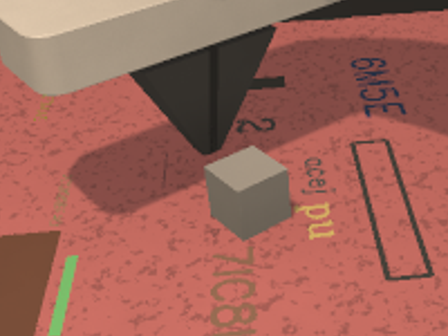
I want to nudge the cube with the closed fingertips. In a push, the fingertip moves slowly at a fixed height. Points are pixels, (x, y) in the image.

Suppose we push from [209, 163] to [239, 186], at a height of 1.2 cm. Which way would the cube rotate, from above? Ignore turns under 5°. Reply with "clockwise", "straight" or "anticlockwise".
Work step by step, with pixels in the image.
In the image, it goes mostly right.
The center of mass is at [248, 192].
The push's line passes through the center of mass.
Pushing right, through the center of mass, slides it with almost no turn.
Answer: straight
